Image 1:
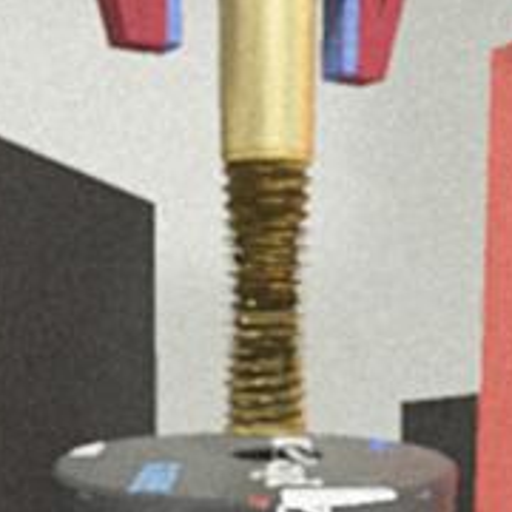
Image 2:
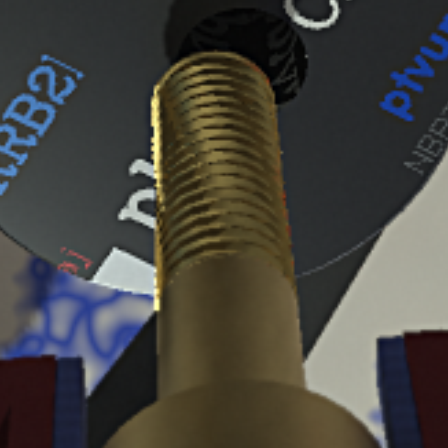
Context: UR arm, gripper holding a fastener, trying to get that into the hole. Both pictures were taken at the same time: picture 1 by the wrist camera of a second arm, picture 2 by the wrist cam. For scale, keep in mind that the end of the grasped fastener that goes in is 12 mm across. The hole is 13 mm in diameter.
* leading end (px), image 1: (265, 431)
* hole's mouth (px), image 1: (276, 454)
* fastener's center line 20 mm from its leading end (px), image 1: (266, 271)
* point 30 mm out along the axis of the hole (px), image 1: (279, 216)
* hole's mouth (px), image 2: (241, 65)
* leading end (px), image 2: (213, 99)
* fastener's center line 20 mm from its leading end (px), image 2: (221, 221)
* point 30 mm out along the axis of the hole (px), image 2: (258, 250)
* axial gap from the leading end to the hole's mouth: 4 mm
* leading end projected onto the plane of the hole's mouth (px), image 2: (212, 80)
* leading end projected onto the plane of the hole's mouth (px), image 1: (265, 458)
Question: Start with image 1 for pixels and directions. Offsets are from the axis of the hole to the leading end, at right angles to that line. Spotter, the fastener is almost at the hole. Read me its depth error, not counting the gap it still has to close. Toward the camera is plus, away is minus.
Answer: +3 mm
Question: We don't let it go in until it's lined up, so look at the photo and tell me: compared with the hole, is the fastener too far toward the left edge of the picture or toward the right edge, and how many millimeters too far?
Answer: Toward the left edge, 2 mm
